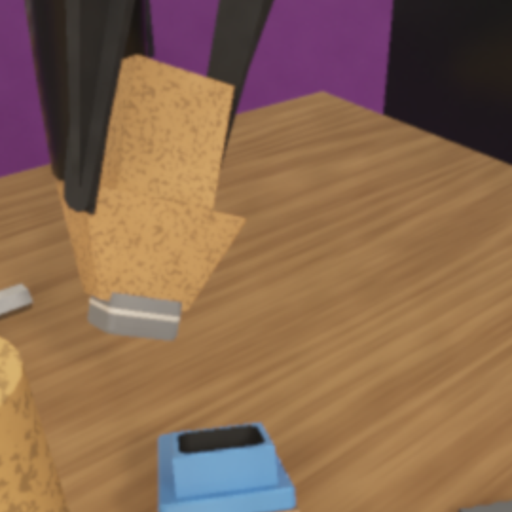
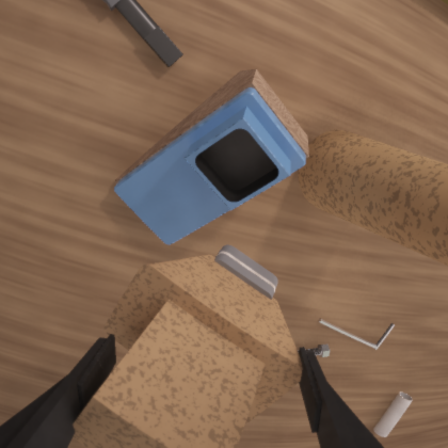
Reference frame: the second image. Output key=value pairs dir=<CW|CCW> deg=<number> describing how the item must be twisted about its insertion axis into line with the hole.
dir=CW deg=21
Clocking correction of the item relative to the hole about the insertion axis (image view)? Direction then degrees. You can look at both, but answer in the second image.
CW 21 deg
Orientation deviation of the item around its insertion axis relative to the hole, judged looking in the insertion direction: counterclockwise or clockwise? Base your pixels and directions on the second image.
counterclockwise
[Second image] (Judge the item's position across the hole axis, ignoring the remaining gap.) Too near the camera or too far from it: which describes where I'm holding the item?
Too far from it.
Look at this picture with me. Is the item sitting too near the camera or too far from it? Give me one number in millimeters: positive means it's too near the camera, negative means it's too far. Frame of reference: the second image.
-29.1 mm
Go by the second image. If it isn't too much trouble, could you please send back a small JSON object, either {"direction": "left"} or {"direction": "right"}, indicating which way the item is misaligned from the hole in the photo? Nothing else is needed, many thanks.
{"direction": "right"}
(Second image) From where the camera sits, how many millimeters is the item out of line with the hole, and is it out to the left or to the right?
9.7 mm, to the right
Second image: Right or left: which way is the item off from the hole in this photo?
It's off to the right.
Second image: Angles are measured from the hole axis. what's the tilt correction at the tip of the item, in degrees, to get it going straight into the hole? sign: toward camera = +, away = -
+11°
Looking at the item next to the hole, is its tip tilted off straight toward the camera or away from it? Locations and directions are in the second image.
Its tip is tilted off away from the camera.
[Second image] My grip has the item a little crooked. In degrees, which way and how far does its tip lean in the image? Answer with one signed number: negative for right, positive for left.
-11°
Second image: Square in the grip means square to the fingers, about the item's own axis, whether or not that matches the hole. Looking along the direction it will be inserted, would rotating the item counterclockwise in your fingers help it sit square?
Yes
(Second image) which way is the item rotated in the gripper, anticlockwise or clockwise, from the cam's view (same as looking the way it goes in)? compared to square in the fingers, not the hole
clockwise
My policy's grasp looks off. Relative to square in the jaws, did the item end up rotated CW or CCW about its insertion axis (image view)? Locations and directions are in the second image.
CW
